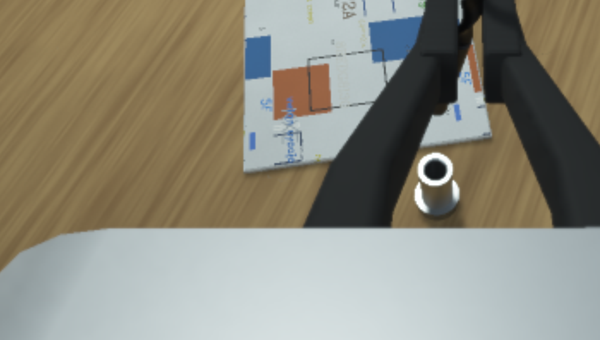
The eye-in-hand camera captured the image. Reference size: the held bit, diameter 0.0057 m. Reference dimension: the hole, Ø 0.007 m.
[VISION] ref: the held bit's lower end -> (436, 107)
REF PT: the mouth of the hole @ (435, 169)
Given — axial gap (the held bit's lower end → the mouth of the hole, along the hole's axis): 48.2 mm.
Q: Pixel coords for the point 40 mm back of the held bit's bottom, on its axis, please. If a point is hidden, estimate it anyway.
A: (465, 25)
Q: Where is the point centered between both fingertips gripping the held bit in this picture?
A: (470, 8)
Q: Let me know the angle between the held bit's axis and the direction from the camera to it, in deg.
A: 30°
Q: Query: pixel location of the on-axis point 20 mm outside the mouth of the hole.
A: (433, 141)
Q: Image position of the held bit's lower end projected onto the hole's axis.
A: (430, 94)
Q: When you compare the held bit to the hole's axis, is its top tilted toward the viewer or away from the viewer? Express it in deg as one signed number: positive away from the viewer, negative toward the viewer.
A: -1
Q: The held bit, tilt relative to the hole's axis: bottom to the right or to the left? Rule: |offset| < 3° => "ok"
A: left
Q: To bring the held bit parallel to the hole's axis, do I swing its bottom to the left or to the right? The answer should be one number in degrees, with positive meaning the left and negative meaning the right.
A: -11
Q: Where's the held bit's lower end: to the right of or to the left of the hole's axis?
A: right
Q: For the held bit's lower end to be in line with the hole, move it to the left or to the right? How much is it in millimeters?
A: left, 1.6 mm
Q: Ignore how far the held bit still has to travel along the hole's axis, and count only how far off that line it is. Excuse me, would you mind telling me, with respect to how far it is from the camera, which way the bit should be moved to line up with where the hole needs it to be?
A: Farther from the camera
